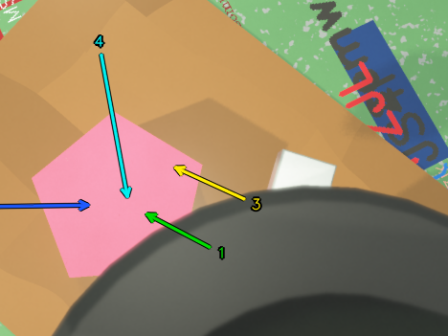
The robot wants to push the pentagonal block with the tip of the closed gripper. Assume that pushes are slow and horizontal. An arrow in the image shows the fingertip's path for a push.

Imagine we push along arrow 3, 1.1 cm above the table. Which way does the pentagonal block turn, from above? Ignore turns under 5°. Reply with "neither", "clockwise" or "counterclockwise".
counterclockwise
